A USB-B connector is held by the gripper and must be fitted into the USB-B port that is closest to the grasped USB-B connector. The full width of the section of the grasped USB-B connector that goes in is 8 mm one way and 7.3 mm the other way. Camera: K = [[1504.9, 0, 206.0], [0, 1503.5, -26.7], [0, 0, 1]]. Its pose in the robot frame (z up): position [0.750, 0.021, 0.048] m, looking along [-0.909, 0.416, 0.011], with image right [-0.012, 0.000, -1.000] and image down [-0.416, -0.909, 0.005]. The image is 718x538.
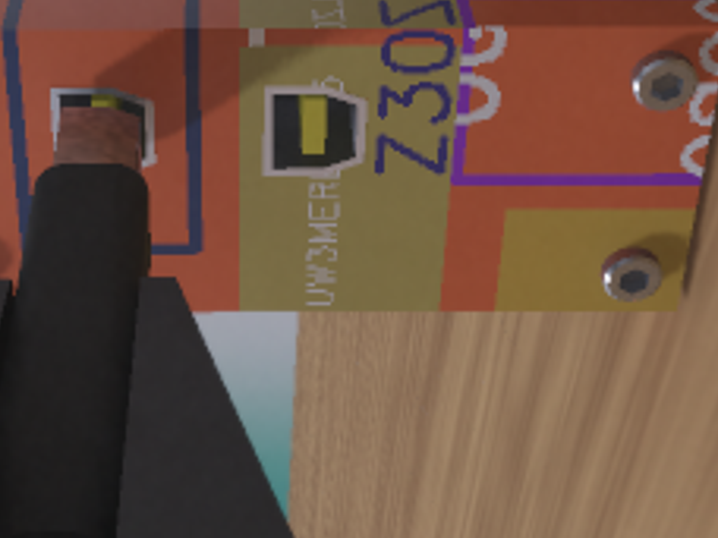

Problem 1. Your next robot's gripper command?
It's lined up and straight, so guide it straight in.

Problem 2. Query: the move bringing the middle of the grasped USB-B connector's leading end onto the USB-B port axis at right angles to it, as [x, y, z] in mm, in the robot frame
[-0.2, -0.2, 0.0]

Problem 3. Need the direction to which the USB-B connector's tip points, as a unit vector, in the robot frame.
[-0.59, 0.81, 0.00]

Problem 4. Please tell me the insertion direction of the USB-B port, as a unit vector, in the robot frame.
[-0.59, 0.81, 0.00]
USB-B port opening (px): [103, 132]
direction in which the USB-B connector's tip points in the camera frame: [0.01, -0.49, 0.87]
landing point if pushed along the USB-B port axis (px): [103, 130]
